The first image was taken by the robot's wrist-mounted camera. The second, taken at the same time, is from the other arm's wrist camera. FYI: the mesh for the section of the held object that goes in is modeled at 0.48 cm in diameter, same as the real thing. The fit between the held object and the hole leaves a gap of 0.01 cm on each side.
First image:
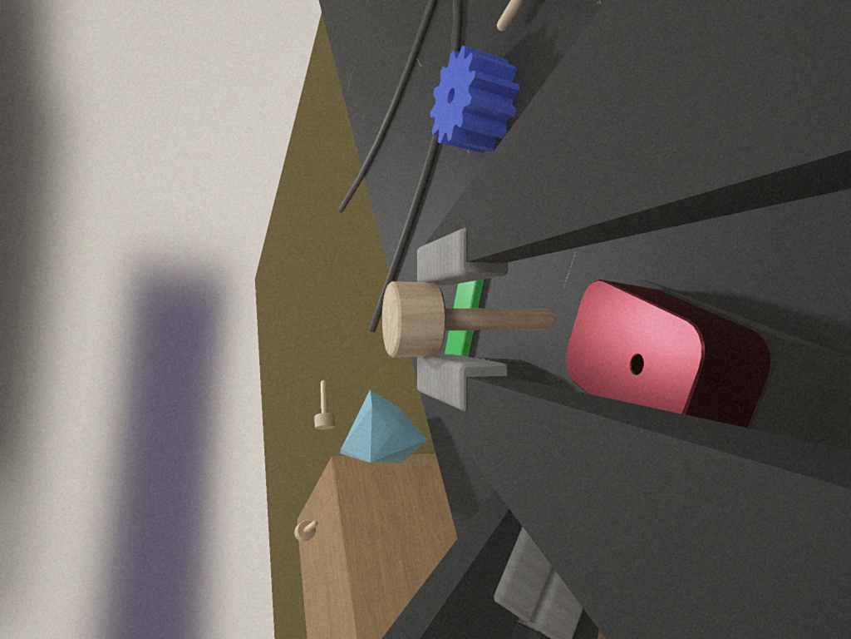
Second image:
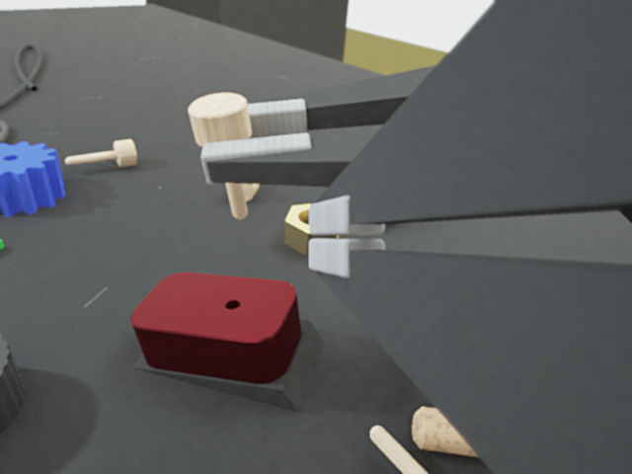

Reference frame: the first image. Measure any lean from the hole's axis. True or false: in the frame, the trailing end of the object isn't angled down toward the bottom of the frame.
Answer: False
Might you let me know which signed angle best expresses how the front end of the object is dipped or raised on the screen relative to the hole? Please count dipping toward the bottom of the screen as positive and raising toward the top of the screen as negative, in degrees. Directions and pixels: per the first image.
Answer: -7.5°
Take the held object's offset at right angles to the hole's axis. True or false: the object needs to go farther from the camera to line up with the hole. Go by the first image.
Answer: True
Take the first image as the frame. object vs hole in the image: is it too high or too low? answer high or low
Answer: high
